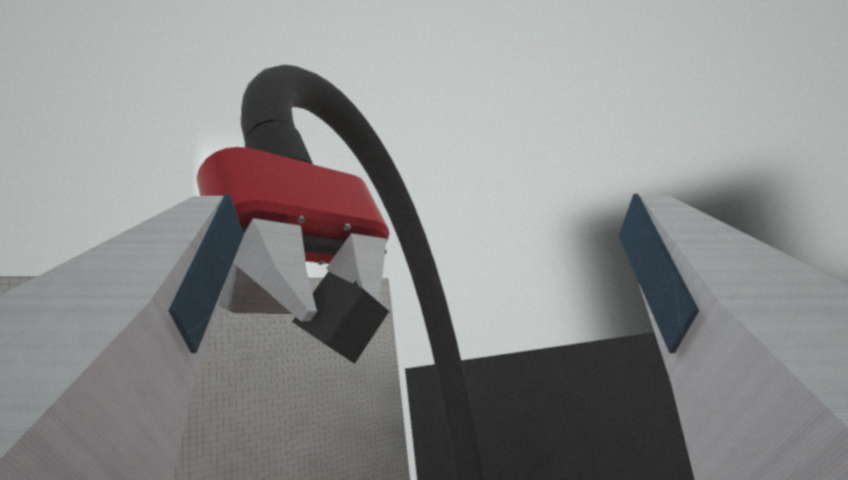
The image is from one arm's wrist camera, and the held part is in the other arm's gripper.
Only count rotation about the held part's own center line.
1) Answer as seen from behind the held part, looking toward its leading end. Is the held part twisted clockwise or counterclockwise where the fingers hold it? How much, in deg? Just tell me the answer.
counterclockwise, 28 degrees

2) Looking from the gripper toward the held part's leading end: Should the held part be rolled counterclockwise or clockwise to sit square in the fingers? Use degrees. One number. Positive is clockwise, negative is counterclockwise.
28
